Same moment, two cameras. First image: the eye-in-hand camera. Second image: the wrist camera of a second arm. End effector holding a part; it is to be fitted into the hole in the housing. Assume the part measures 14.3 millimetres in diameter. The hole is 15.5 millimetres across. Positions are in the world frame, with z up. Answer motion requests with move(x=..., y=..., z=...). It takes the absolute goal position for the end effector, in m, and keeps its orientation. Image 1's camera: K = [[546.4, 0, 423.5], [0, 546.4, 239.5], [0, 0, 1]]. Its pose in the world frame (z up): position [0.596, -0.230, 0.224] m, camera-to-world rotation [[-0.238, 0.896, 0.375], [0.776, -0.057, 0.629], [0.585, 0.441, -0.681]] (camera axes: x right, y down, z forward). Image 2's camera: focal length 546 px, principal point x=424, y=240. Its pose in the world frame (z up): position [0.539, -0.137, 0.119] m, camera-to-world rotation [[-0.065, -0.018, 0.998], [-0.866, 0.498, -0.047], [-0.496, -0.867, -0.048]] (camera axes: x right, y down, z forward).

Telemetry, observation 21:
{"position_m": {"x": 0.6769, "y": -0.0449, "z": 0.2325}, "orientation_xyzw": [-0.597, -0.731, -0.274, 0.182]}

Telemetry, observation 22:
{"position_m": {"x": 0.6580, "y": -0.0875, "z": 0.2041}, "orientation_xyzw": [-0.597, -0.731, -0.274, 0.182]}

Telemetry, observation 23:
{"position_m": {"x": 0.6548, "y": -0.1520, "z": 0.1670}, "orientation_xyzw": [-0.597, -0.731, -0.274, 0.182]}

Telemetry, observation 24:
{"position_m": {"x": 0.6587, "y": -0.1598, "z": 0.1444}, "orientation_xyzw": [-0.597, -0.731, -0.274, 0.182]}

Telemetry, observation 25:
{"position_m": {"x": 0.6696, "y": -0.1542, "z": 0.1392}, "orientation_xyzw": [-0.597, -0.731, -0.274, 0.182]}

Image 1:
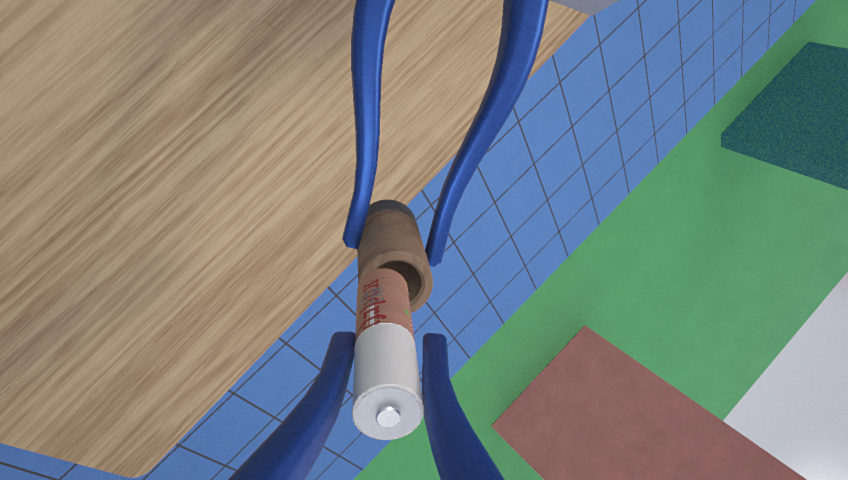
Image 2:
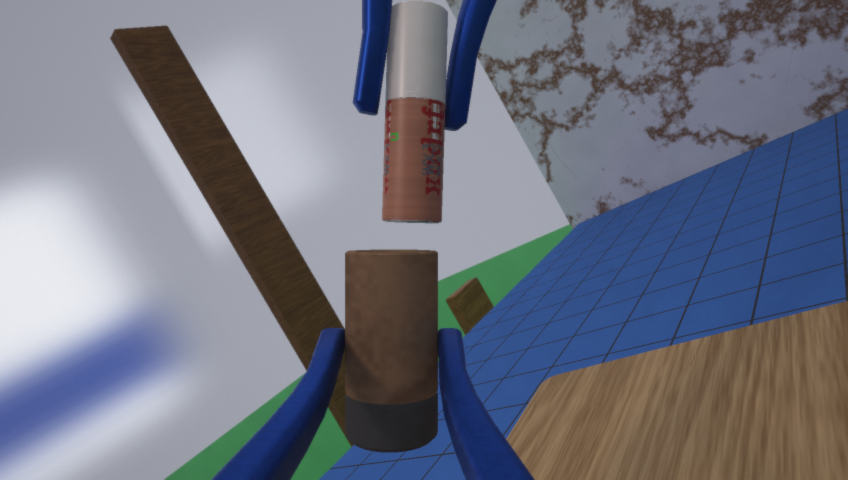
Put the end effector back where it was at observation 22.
move(x=0.6580, y=-0.0875, z=0.2041)

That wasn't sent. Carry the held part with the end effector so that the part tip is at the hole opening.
move(x=0.6711, y=-0.1466, z=0.1356)

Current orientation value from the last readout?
[-0.597, -0.731, -0.274, 0.182]
